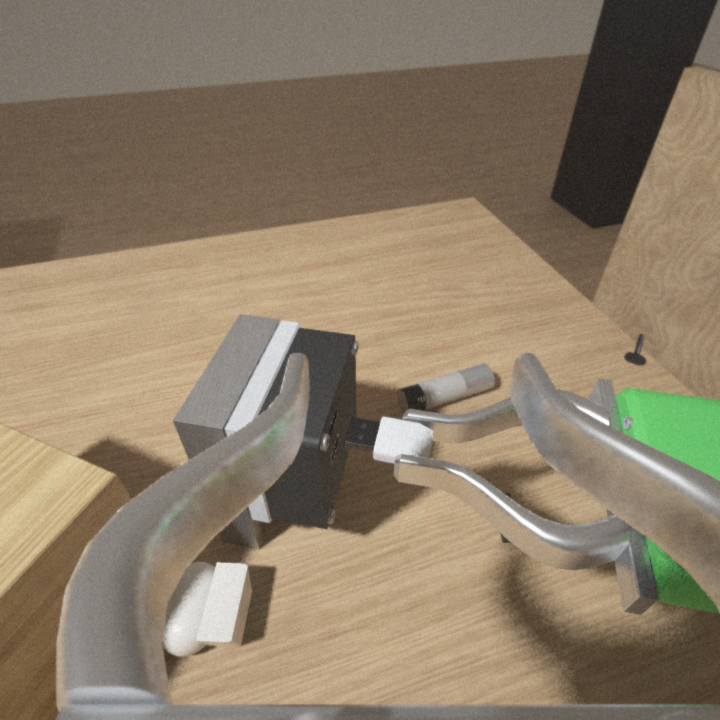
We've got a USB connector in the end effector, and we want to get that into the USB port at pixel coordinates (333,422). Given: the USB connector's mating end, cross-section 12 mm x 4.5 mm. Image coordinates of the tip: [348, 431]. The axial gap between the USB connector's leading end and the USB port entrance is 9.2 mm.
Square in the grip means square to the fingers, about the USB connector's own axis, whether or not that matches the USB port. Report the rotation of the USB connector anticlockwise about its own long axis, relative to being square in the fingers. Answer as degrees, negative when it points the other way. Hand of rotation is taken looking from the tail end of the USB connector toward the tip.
+5
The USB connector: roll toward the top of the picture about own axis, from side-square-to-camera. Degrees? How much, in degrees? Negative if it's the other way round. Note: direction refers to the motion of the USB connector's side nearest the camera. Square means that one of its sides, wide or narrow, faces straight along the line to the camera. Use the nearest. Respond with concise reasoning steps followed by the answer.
Across its tip, its midline runs from [344, 444] to [352, 419]
Square to the camera, that would run from [345, 446] to [351, 416]
So it's rolled about 31° toward the top of the picture
Answer: +31
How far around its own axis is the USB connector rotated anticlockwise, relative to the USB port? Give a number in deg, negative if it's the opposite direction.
+6
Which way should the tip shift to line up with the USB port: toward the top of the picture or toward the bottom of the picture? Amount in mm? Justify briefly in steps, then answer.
Tip at [348, 431], USB port at [333, 422]
Gap along the axis ≈ 9.2 mm
Pushed straight in, it lands at [325, 428]
Its miss has a component of 6.6 px toward the bottom of the picture
Scale that way ≈ 2.44 px/mm
Offset = 6.6 / 2.44 = 2.7 mm
Answer: Up, 2.7 mm
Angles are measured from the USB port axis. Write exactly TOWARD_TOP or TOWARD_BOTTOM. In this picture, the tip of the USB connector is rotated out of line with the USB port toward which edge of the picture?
TOWARD_TOP
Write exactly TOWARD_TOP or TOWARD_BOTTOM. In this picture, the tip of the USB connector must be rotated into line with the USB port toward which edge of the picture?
TOWARD_BOTTOM
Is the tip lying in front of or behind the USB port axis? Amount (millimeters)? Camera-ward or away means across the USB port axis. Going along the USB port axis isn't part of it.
Unclear from this view: probably between 22.0 mm in front and 12.0 mm in front. A closer look or another angle would help.
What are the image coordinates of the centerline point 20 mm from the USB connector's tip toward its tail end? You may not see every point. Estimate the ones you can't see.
[398, 441]
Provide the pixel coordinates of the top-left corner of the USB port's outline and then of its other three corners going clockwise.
[336, 407], [336, 415], [329, 437], [329, 430]
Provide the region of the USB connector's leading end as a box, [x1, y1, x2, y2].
[344, 416, 352, 447]
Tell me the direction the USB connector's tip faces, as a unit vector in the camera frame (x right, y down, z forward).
[-0.97, -0.16, 0.18]
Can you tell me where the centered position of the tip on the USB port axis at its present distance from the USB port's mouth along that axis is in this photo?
[354, 426]
